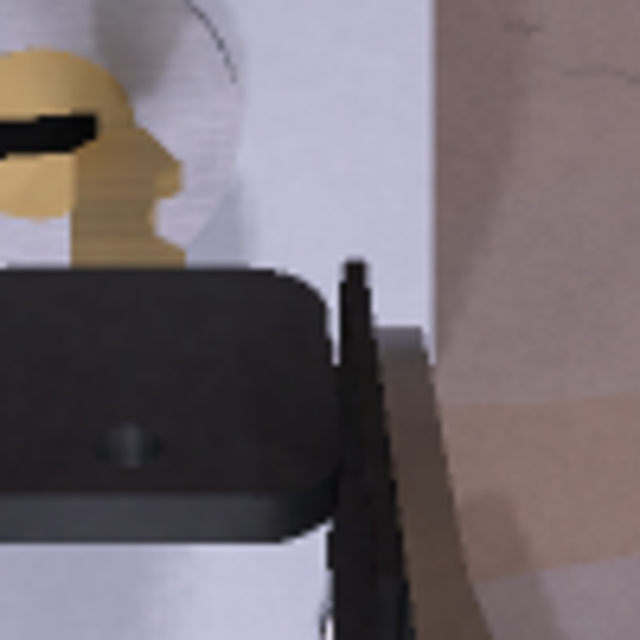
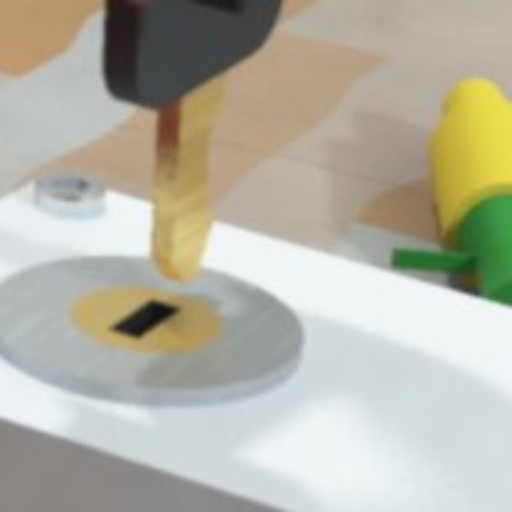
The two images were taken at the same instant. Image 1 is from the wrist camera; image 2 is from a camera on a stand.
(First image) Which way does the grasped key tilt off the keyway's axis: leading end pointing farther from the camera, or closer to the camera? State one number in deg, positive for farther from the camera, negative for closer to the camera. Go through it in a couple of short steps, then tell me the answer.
If it were straight, the grasped key would be seen about 30° from end-on
It's seen about 29° from end-on
Its back end leans 30 - 29 = 1° closer to the camera, so its leading end points farther from the camera
So: 1
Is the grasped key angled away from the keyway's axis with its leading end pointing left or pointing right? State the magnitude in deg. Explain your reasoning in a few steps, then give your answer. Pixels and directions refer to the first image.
Leading end at x=129, y=143
30 mm back along its center line: x=128, y=391
If it were straight, that would be at x=161, y=398
The difference has a component of 32.8 px left
At about 16.86 px/mm, that's 32.8 / 16.86 = 1.9 mm
Its back end leans asin(1.9 / 30) = 4° that way, so its leading end points right
So: Right, 4°
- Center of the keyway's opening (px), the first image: x=39, y=135
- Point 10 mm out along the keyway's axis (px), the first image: x=45, y=211
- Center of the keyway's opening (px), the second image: x=145, y=319
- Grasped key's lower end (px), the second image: x=180, y=275
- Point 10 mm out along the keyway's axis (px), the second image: x=157, y=211
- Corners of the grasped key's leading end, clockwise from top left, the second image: x=163, y=276, x=176, y=267, x=198, y=274, x=185, y=283
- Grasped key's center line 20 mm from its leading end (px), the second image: x=194, y=60
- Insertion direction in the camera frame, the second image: [-0.07, 0.85, 0.52]
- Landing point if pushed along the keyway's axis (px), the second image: x=178, y=297
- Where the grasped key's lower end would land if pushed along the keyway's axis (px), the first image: x=127, y=128
